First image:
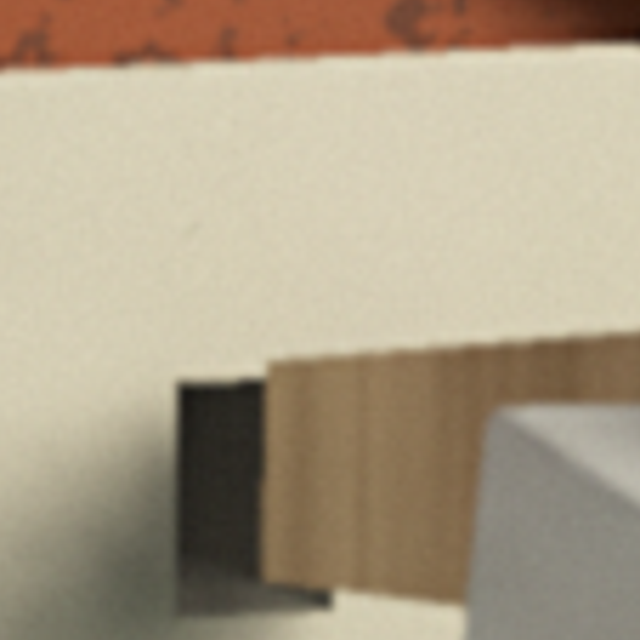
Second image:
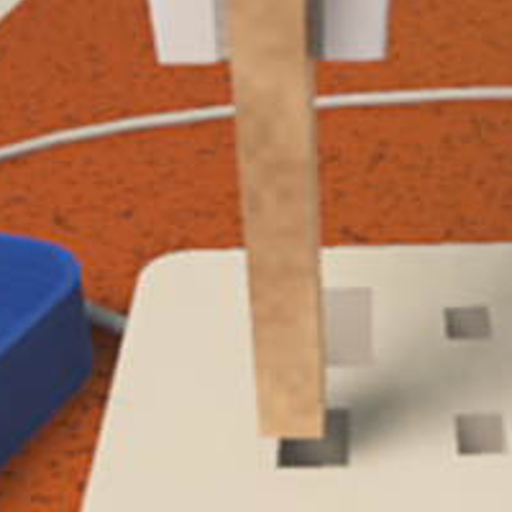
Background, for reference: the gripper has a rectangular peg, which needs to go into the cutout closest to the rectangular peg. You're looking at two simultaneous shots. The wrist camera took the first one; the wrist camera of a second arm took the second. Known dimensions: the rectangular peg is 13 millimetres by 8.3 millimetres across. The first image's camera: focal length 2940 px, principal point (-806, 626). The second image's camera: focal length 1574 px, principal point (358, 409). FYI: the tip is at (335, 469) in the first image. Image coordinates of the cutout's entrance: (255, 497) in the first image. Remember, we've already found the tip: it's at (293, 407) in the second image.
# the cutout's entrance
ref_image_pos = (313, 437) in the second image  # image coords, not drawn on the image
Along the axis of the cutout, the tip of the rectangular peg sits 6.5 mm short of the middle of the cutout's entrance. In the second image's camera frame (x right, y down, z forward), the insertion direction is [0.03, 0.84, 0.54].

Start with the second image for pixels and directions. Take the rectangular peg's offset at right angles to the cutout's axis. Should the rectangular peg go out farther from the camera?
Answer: Yes
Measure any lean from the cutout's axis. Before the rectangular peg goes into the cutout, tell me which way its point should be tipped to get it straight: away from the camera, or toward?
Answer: Toward
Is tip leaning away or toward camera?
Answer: away
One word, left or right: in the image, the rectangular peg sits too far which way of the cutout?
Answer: left
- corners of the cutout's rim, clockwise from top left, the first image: (175, 381), (338, 374), (334, 611), (174, 618)
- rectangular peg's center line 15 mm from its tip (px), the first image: (437, 472)
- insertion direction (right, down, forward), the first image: [0.01, -0.15, 0.99]
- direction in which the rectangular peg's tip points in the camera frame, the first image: [0.02, -0.06, 1.00]
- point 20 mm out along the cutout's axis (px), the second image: (307, 311)
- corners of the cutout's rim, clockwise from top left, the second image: (279, 410), (349, 408), (349, 467), (275, 468)
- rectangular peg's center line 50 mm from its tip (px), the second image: (273, 65)
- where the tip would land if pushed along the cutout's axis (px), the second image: (295, 447)
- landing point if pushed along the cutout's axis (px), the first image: (295, 459)
